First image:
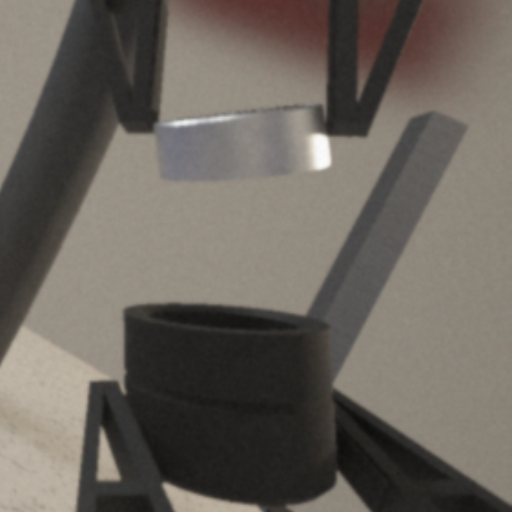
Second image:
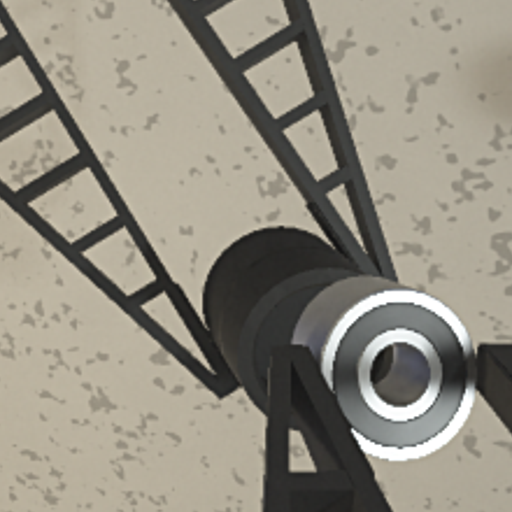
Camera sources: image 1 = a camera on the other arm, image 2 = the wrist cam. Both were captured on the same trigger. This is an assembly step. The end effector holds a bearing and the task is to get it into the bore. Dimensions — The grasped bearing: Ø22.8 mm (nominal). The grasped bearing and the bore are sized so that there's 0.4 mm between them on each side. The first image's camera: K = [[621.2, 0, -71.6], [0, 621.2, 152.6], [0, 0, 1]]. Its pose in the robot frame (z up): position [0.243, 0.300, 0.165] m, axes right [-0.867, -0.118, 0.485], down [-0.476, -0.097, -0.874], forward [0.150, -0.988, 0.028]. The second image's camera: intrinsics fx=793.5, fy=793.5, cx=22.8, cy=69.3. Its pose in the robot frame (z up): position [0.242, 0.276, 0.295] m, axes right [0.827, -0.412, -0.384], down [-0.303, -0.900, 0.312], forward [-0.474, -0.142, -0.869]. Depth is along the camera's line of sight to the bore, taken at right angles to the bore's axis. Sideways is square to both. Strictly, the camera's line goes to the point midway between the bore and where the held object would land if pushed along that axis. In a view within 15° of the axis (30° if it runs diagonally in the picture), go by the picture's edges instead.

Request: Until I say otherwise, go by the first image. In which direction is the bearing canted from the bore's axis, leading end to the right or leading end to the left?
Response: Right
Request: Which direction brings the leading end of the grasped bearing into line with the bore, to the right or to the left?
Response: Left
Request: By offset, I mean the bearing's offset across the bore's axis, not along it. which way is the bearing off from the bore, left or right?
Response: right
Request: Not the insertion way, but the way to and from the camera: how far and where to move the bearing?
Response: 12.0 mm farther from the camera
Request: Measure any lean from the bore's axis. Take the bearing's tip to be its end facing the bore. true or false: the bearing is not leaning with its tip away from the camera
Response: false
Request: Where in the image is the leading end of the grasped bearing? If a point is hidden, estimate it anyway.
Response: [240, 169]
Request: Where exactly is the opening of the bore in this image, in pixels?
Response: [220, 316]
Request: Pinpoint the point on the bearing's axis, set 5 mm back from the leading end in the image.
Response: [236, 136]
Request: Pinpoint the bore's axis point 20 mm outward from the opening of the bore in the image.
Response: [216, 196]
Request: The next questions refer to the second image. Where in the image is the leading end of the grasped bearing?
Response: [365, 355]
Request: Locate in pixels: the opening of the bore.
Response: [323, 352]
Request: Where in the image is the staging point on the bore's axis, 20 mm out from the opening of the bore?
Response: [379, 415]
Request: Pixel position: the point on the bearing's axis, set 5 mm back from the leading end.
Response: [385, 366]
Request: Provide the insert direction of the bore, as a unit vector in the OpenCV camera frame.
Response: [-0.05, -0.13, 0.99]
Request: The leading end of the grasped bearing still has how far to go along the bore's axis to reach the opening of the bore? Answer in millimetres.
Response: 23.6 mm
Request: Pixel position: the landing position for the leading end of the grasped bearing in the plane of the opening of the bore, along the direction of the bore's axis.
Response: [300, 289]
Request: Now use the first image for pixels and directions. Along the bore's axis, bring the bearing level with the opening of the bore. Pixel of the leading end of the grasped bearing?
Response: [245, 330]
